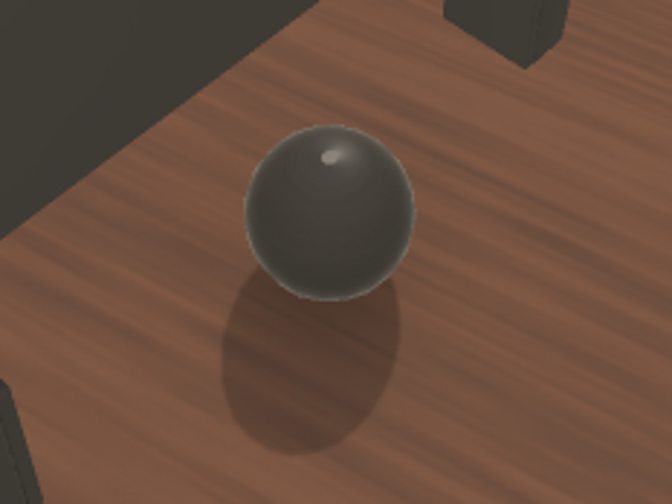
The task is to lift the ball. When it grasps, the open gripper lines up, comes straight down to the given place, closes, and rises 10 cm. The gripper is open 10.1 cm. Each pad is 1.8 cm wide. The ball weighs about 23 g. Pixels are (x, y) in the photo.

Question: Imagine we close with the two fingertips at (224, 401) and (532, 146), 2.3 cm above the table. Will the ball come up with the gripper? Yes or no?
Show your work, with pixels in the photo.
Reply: Way in: clear.
The fingers overlap it by 1.4 cm from their tips.
They meet a corner or a slope.
That's too steep for friction to hold.
Answer: No
